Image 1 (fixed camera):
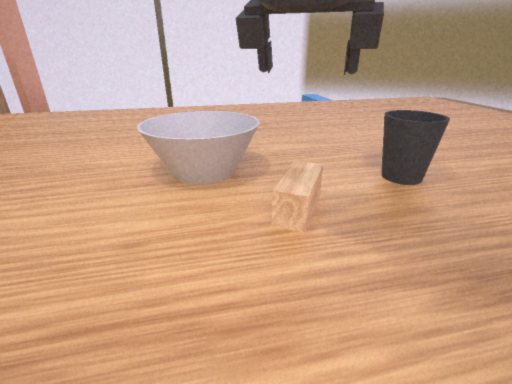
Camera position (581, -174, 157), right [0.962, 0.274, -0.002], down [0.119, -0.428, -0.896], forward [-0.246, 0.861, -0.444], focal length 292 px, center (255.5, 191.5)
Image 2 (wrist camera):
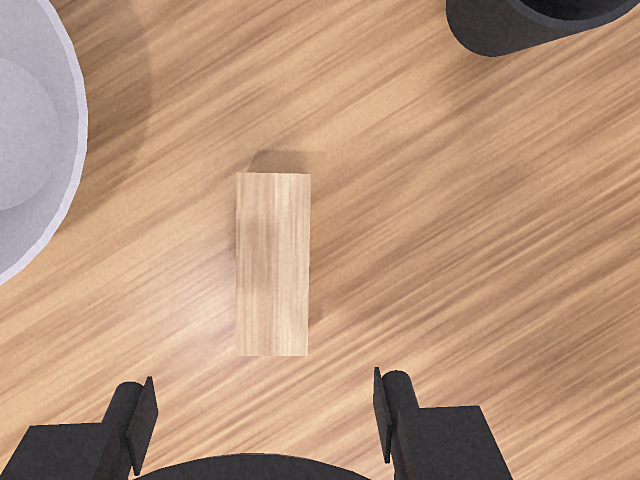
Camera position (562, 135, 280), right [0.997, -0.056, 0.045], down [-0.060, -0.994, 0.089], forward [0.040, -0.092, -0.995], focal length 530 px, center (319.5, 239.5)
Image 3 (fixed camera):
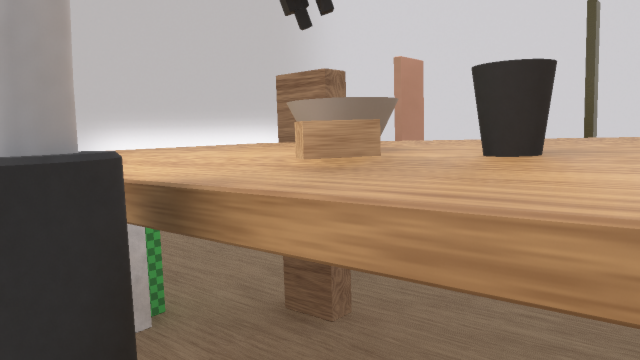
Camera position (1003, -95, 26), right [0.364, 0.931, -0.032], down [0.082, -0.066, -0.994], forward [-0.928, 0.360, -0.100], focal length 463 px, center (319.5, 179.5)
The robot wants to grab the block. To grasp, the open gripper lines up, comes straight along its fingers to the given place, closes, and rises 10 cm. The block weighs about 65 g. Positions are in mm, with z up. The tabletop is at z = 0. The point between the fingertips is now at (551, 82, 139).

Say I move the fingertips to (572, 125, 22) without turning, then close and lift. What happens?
A finger hits the block on the way in.
